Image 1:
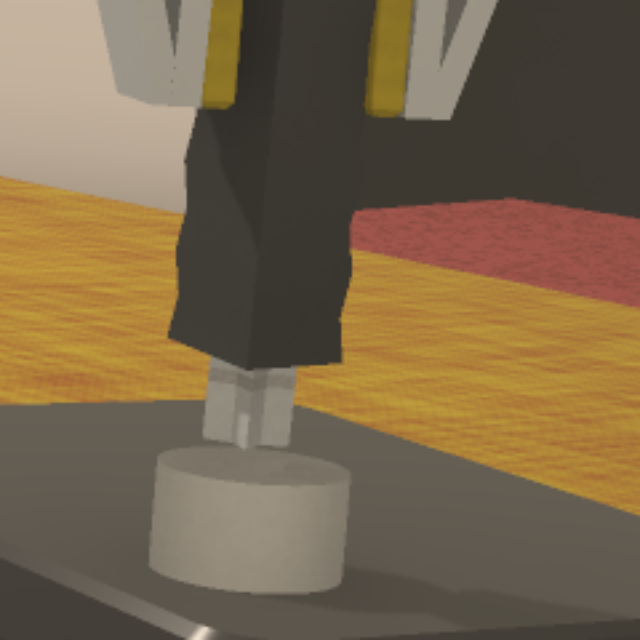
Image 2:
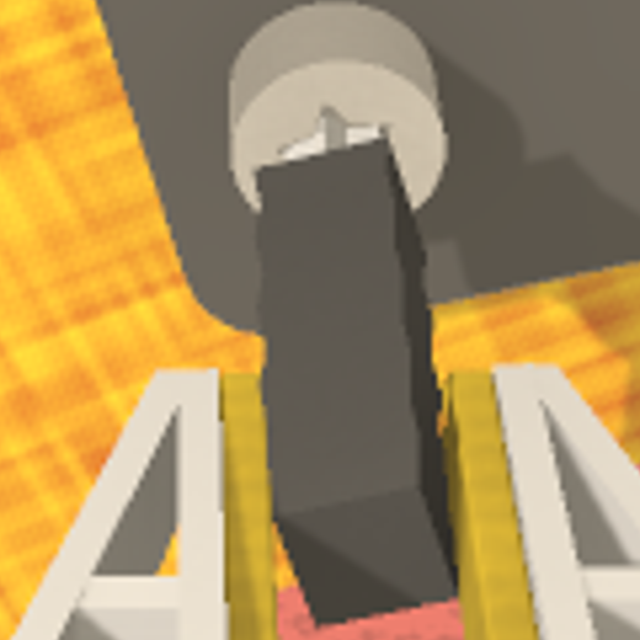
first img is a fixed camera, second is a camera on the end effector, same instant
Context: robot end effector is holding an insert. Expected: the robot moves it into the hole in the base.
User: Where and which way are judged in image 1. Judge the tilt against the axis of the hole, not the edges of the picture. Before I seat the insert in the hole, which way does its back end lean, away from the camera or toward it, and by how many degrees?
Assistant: Toward the camera, by 4 degrees.
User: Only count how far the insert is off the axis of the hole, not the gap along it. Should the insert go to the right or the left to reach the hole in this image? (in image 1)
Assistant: The right
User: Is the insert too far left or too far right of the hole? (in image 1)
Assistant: left
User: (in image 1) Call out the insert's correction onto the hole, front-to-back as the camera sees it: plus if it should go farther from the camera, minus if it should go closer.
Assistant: -1 mm
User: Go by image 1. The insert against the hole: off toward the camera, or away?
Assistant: away
